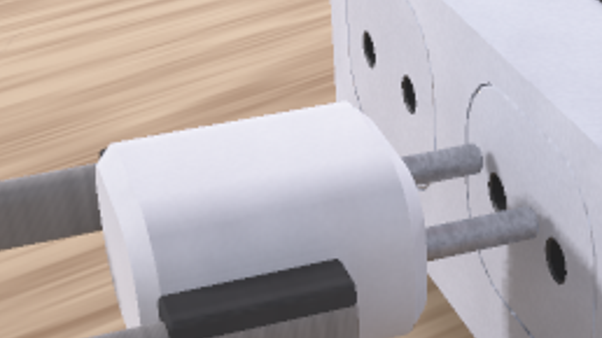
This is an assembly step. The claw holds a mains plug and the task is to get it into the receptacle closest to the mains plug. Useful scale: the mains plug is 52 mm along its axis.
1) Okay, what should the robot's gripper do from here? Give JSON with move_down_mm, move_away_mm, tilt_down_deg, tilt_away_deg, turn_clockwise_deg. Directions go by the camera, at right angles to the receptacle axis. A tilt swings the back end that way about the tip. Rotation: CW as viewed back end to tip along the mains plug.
{"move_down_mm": 5.6, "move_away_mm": -0.3, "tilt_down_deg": 0, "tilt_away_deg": -1, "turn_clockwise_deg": 0}

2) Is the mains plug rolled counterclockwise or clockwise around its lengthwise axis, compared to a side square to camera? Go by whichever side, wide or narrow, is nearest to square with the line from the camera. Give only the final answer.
clockwise
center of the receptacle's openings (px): [525, 226]
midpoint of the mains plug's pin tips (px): [505, 188]
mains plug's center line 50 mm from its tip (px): [136, 264]
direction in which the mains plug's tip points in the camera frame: [0.94, -0.19, 0.30]
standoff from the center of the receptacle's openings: 0.0016 m
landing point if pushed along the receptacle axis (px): [515, 186]
